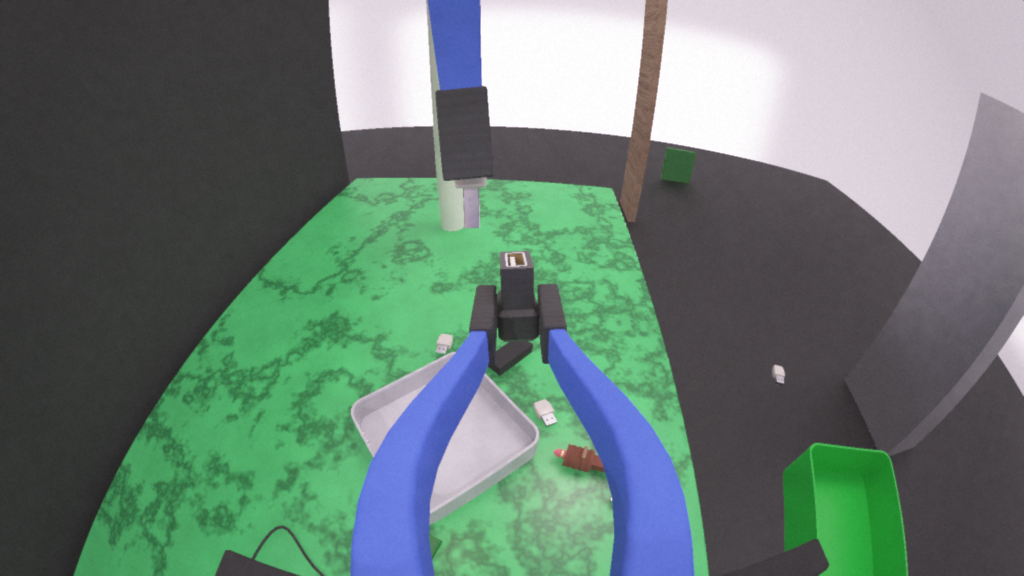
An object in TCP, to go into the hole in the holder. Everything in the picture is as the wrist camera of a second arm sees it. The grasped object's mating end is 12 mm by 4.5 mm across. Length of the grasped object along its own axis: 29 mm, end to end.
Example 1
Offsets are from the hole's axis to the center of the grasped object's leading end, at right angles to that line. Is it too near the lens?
No
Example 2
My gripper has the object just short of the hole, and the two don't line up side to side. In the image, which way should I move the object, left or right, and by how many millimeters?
Right, 12.7 mm
